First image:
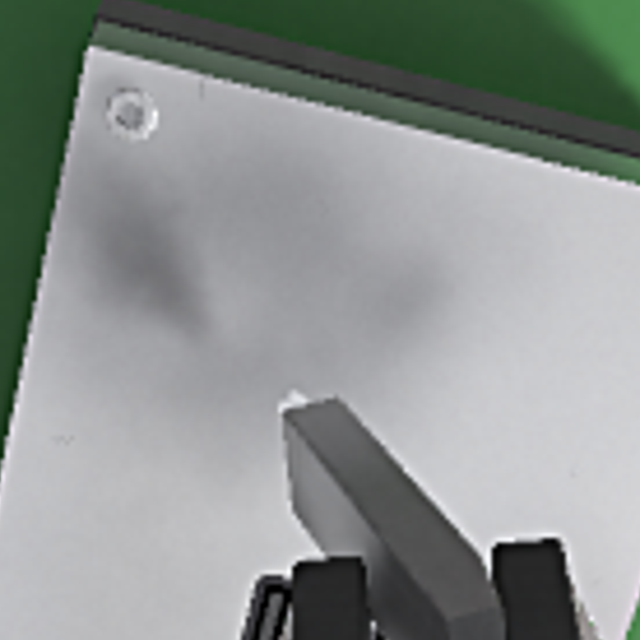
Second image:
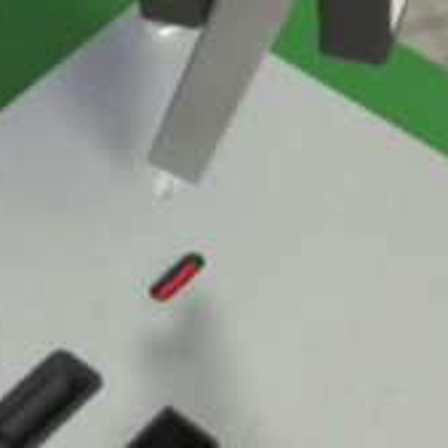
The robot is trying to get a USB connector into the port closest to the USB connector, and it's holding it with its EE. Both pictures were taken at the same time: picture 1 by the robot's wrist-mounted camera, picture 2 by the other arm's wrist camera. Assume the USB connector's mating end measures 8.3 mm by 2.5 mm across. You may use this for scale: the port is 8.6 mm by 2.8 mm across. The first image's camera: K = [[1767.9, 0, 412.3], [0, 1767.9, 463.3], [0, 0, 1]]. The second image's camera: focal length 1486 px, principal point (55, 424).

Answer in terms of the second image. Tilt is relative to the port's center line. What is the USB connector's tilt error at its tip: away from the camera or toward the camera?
The tip is off by 9° away from the camera.
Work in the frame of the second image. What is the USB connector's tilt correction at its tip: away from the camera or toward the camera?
The tip needs 9° toward the camera.
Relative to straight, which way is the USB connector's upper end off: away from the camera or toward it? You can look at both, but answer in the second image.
Its upper end is off toward the camera.
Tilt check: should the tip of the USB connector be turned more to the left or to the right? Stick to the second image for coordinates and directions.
right
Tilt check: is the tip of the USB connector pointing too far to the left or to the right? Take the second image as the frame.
left
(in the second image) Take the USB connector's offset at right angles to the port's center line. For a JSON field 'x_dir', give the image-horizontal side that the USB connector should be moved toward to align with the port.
right
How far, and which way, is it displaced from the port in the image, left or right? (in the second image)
1 mm left
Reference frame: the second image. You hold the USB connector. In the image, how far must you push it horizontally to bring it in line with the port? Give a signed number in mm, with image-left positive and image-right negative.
-1 mm
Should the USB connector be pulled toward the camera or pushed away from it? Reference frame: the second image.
pulled
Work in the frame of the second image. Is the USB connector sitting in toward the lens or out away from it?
out
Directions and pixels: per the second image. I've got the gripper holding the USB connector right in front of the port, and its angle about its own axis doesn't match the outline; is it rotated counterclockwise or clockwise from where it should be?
It's rotated 21° counterclockwise from where it should be.
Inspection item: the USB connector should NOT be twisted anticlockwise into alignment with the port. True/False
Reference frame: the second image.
True
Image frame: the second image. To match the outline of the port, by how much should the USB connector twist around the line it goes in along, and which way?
Clockwise, 21°.
